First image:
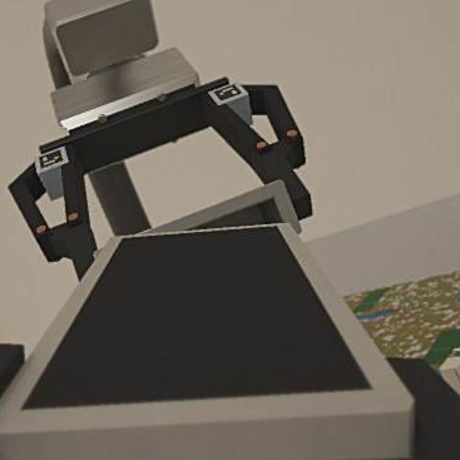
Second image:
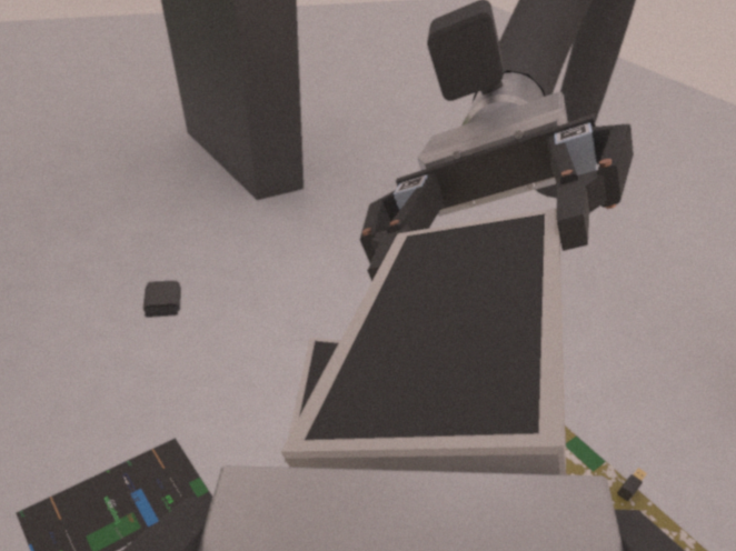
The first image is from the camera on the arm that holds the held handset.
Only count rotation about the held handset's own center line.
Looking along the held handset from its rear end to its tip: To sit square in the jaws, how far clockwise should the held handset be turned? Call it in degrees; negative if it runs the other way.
6

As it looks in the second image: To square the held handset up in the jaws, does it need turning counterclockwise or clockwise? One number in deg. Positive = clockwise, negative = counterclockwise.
-6

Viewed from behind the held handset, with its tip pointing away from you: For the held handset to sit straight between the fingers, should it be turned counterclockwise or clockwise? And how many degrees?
clockwise, 6°

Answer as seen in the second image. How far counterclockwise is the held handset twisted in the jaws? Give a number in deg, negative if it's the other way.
-6

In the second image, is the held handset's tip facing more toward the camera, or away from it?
toward
